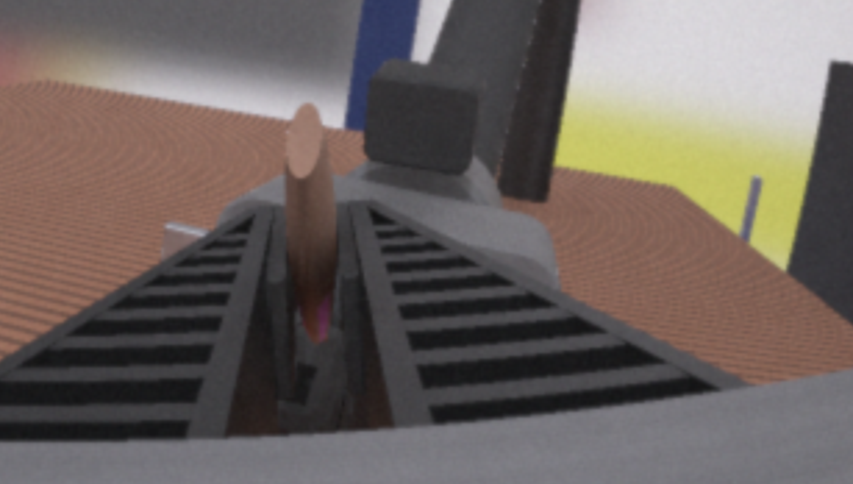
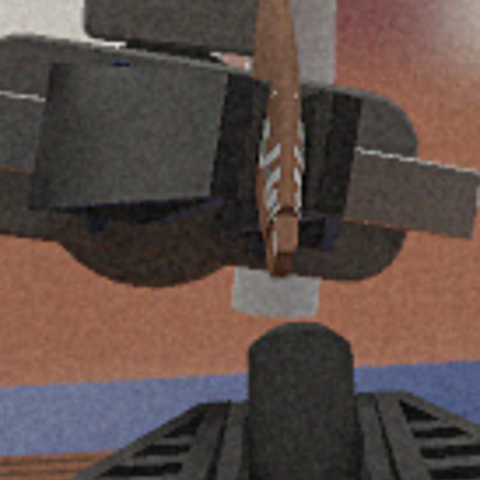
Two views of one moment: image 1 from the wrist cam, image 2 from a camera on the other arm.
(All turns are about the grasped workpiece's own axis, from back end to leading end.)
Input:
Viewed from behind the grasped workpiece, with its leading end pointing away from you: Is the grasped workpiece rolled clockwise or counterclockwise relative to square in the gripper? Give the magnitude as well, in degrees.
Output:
Clockwise, 7°
